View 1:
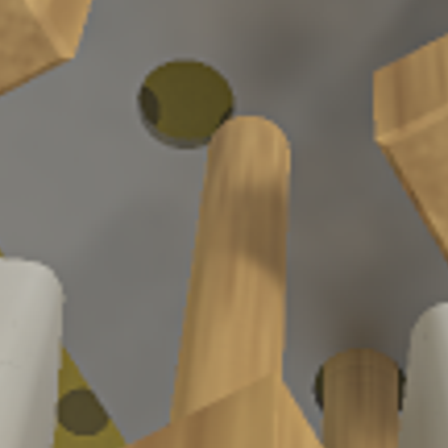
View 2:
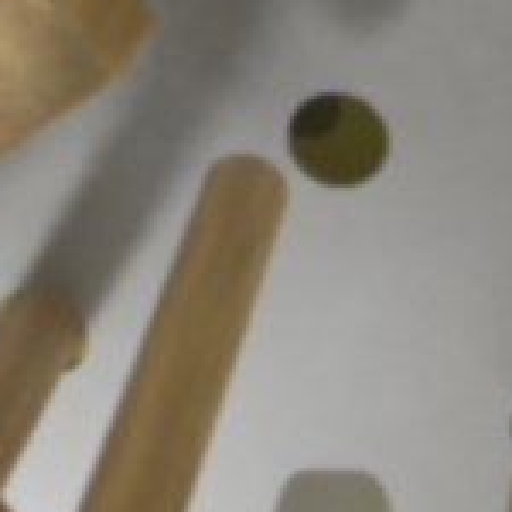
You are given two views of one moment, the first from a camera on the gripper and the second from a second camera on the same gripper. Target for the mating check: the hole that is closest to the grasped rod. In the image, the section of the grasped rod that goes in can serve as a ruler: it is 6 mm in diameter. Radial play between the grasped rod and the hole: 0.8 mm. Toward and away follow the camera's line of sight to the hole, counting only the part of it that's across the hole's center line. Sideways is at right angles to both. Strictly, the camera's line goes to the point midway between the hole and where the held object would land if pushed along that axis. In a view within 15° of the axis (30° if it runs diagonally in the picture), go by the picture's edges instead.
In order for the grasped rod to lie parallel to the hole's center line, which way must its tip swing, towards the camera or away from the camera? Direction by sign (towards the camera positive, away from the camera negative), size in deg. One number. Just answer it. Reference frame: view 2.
-5

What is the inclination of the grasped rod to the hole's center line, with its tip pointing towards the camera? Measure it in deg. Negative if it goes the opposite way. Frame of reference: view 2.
+5

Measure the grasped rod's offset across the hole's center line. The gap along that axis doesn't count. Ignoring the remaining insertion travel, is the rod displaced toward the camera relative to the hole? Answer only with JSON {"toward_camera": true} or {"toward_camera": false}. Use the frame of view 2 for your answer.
{"toward_camera": false}

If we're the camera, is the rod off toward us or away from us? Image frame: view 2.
away from us
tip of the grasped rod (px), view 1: [248, 154]
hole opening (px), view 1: [185, 104]
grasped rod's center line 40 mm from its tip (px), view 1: [229, 377]
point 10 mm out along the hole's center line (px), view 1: [176, 156]
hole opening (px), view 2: [337, 140]
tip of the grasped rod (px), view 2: [245, 191]
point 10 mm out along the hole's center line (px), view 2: [318, 191]
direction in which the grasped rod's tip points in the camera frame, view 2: [-0.01, -0.51, 0.86]
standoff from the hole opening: 9.4 mm
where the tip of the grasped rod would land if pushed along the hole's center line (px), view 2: [266, 144]
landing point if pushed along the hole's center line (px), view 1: [253, 106]
